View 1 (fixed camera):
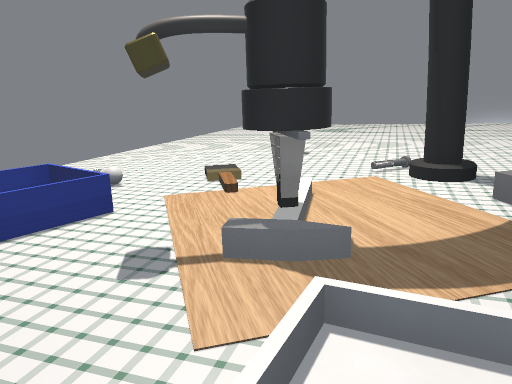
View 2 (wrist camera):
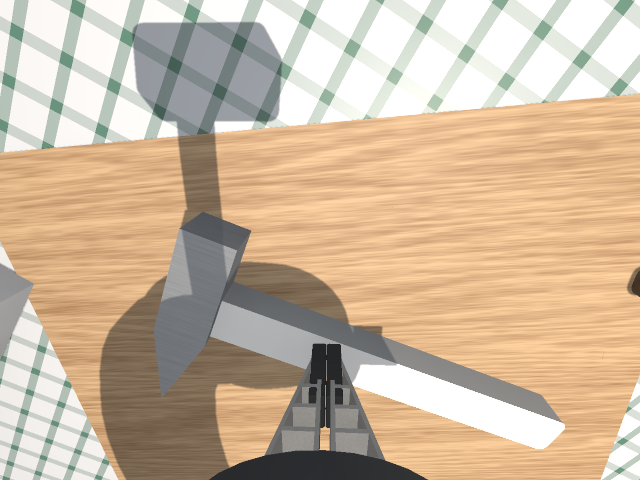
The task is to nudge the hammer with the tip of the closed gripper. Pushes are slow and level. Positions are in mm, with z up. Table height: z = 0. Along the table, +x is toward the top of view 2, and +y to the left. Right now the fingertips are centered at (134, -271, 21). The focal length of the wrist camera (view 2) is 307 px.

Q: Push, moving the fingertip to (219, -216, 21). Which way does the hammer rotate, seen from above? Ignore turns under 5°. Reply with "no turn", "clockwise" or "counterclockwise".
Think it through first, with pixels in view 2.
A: The push goes from (326, 357) to (190, 187).
In view 2, it goes mostly up.
The center of mass is at (223, 307). Projected to the push's height, it's at (217, 317).
The push's line passes right of the center of mass.
Pushing up, right of the center of mass, turns it counterclockwise.
Answer: counterclockwise

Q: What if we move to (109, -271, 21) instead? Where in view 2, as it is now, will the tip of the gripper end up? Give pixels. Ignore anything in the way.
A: (326, 395)

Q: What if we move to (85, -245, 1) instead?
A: (283, 397)
